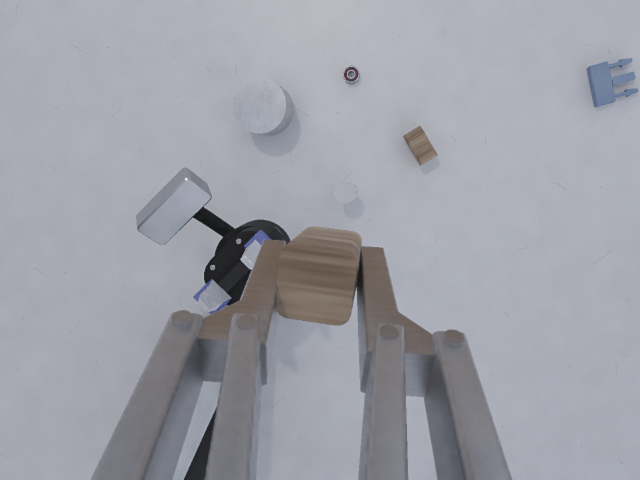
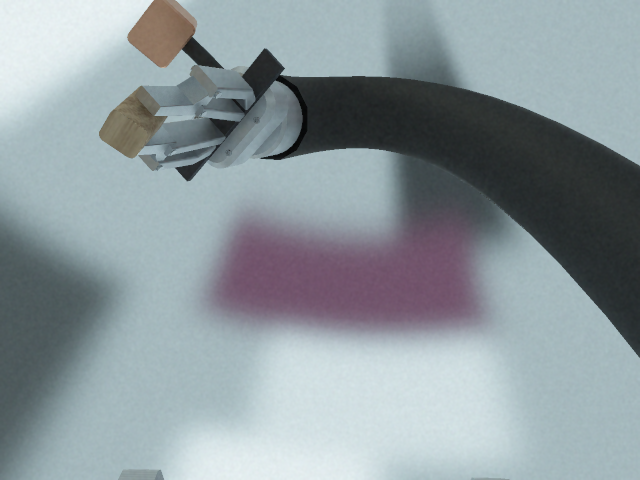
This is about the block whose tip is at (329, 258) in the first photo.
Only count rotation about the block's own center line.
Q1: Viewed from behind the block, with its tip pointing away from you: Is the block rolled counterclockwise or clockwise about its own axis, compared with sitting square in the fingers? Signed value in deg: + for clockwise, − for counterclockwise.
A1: 2
